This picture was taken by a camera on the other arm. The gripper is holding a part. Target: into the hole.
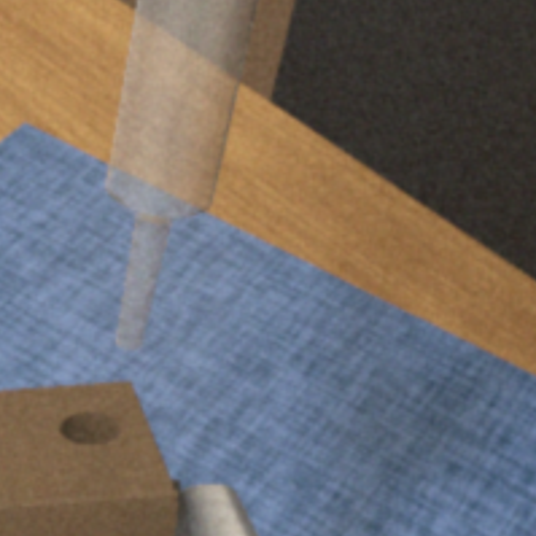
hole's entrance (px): [90, 428]
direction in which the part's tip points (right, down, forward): [-0.09, 0.82, 0.56]
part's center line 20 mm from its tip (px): [158, 196]
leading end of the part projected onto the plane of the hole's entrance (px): [127, 384]
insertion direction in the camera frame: [0.03, 0.85, 0.52]
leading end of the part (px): [129, 343]
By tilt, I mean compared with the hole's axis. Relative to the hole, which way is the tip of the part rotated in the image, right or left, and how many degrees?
Left, 7 degrees
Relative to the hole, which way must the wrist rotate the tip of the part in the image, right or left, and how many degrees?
Right, 7 degrees
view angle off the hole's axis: 57°
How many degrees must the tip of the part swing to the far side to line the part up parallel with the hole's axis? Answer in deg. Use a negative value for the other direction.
-2
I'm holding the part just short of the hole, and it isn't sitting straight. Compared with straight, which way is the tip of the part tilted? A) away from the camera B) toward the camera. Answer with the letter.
A
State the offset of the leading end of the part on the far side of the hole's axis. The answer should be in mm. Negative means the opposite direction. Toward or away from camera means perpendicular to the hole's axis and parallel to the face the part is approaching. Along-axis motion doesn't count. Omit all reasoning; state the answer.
11
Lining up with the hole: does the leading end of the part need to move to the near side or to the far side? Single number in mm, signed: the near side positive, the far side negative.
11
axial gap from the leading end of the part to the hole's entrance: 6 mm
